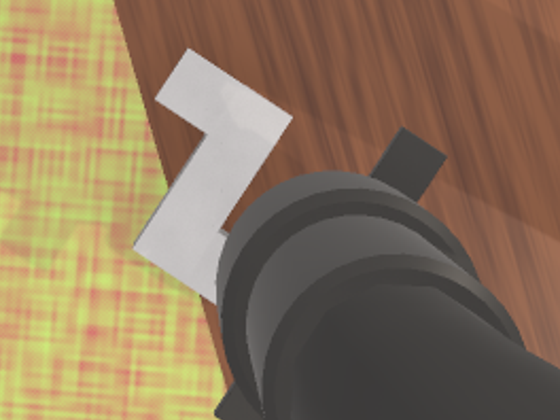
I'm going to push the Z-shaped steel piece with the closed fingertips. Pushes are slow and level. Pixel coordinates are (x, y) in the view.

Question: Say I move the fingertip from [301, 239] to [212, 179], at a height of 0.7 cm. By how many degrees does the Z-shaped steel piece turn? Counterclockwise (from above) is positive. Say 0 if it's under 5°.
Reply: 0
